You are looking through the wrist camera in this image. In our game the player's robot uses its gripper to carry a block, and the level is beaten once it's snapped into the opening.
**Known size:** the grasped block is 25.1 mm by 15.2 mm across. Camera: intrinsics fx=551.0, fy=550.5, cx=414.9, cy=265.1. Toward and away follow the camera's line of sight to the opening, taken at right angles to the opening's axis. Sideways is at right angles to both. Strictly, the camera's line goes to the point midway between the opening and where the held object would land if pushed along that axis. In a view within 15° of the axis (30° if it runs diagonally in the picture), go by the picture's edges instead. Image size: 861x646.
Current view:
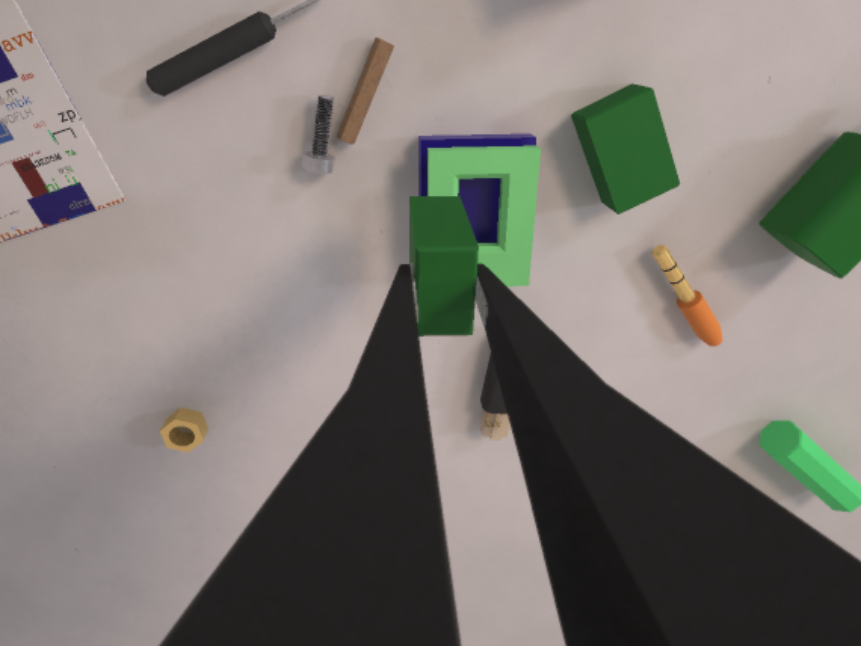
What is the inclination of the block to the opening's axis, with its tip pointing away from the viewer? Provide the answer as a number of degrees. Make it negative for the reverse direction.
-1

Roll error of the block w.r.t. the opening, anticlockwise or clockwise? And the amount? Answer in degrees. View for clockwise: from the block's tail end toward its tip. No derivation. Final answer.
1 degree clockwise

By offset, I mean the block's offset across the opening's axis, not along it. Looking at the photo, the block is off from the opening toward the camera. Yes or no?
Yes

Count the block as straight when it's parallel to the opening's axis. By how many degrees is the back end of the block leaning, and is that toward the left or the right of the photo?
3°, toward the left.

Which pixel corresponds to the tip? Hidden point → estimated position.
(433, 233)

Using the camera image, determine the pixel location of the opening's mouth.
(480, 214)

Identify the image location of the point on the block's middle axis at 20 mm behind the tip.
(438, 260)

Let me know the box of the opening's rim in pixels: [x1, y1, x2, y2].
[457, 179, 504, 249]

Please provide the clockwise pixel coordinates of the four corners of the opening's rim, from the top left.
(459, 180), (504, 179), (500, 247), (457, 249)

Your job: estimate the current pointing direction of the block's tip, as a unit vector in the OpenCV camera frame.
[-0.05, -0.43, 0.90]

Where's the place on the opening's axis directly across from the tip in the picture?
(496, 240)

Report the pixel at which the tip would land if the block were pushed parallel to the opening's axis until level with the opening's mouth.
(424, 208)
